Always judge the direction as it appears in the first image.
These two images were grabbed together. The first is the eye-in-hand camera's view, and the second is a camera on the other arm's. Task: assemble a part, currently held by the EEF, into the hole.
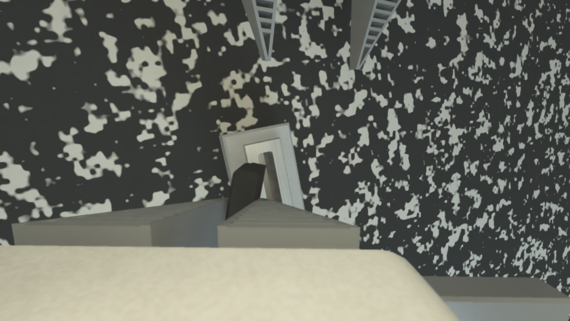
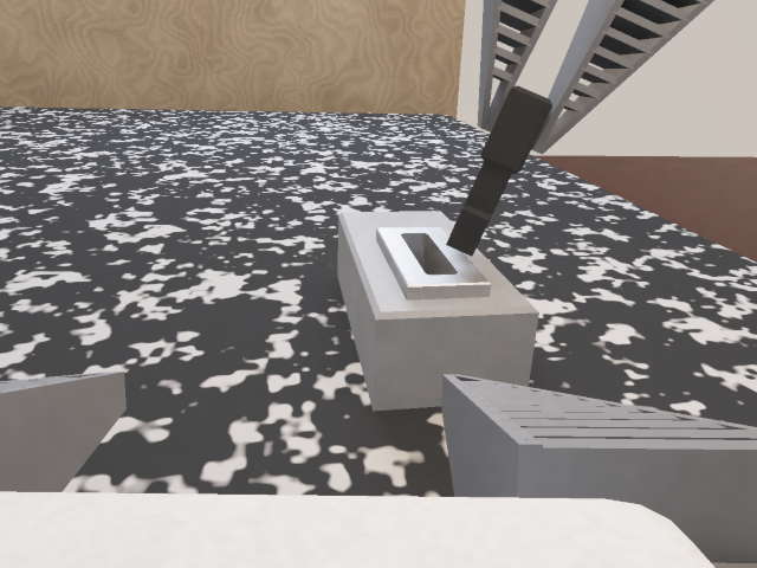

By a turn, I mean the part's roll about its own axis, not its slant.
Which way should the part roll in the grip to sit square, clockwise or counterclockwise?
Counterclockwise
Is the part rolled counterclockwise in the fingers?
No
